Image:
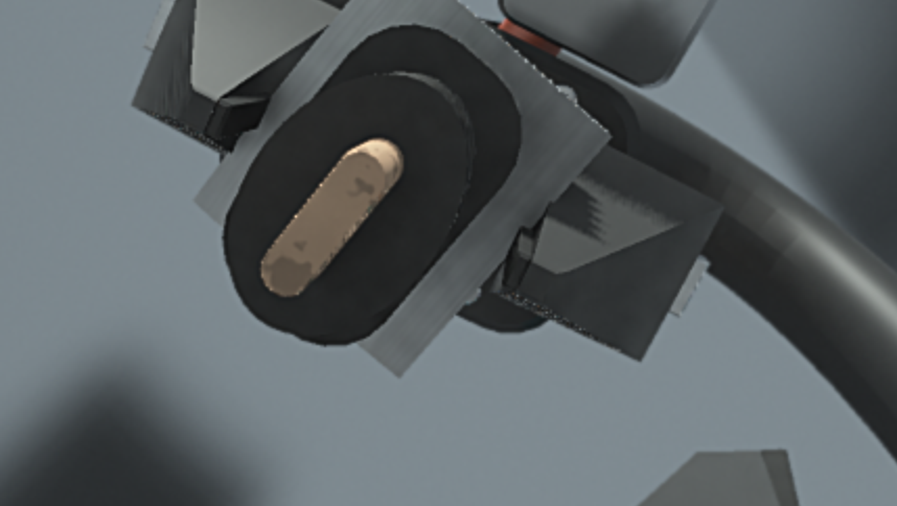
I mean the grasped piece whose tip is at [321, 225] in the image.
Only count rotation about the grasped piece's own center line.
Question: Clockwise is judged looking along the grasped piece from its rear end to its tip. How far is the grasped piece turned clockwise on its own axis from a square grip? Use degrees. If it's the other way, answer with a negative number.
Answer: -14
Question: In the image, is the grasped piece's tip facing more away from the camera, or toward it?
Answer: Toward
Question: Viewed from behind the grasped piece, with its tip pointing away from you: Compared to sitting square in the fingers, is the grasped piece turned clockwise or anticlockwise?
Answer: Anticlockwise
